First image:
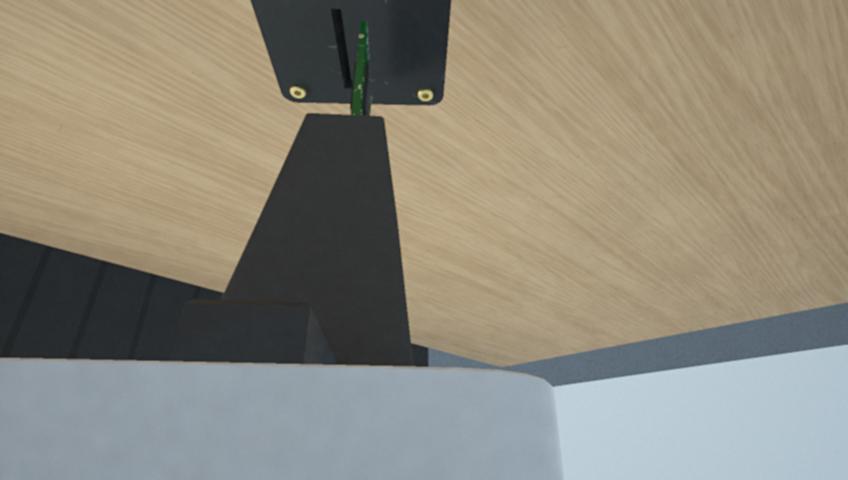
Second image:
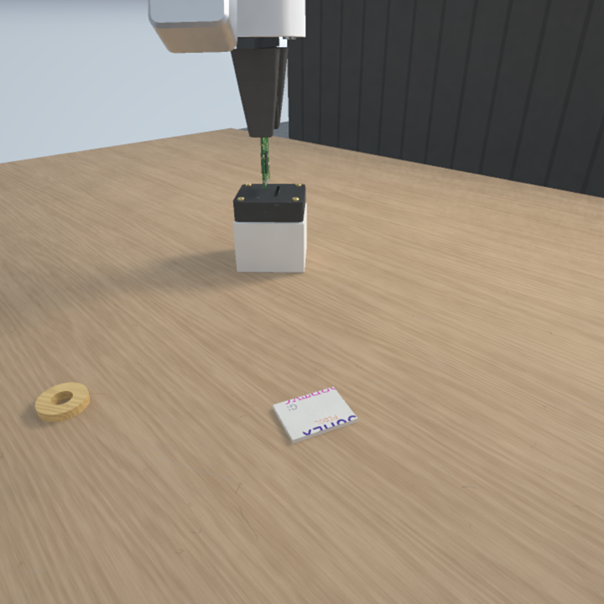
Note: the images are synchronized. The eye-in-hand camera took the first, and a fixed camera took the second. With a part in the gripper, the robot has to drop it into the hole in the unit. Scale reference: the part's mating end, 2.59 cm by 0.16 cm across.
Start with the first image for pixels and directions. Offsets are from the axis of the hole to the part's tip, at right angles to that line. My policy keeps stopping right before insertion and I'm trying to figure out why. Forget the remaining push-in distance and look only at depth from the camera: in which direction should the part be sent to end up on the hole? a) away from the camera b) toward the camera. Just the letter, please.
a

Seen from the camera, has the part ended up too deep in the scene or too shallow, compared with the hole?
Too shallow
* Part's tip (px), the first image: (366, 62)

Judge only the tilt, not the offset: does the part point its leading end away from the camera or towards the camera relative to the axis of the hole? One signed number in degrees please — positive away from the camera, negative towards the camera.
0

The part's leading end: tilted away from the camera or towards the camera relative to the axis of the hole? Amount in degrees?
0°
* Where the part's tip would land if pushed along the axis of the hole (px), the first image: (368, 47)
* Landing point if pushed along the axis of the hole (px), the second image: (266, 191)
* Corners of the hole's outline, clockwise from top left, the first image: (330, 8), (341, 8), (352, 88), (344, 88)
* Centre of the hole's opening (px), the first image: (342, 52)
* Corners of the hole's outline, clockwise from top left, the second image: (276, 186), (280, 186), (276, 196), (273, 196)
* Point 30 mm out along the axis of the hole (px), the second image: (275, 149)

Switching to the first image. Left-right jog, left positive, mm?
7 mm

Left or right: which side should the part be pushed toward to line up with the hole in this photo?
left

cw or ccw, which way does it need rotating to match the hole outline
ccw
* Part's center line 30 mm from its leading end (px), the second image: (264, 141)
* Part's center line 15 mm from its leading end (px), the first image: (363, 105)
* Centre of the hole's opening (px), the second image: (276, 191)
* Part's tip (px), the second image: (266, 184)
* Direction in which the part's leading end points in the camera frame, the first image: [0.01, -0.89, 0.46]

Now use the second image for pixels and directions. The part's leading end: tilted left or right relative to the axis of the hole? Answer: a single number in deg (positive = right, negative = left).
0
